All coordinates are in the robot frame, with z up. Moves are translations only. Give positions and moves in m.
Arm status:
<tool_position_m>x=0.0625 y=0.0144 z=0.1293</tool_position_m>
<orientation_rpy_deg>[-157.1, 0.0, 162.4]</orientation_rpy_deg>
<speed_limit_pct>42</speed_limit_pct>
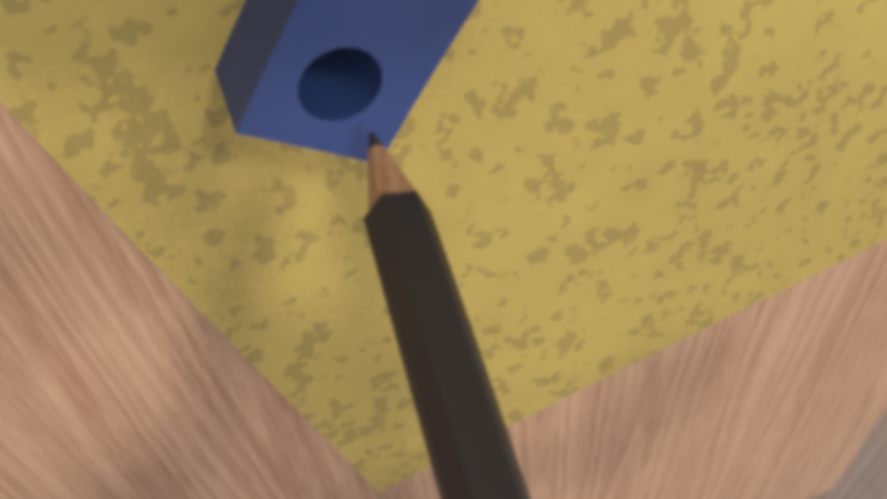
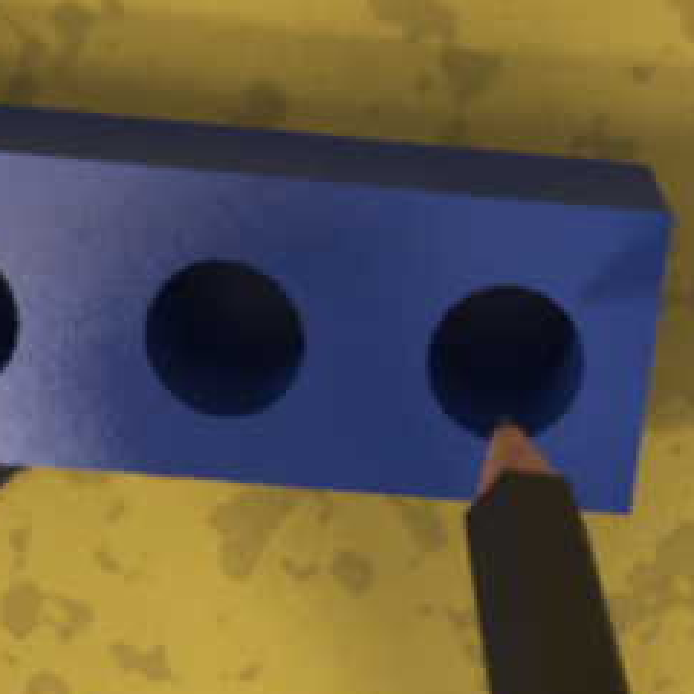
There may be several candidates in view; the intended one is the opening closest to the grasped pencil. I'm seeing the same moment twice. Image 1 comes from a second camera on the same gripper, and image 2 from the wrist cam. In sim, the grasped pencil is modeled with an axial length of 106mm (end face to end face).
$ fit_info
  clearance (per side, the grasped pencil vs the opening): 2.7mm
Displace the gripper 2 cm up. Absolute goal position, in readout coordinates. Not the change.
x=0.0625 y=0.0144 z=0.1493
